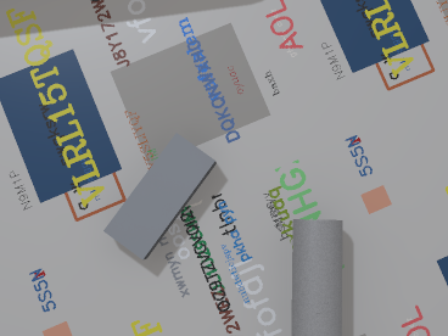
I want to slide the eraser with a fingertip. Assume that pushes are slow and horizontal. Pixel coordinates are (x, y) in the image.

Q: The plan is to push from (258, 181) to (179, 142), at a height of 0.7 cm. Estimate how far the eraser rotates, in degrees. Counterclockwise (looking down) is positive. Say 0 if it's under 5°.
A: 37
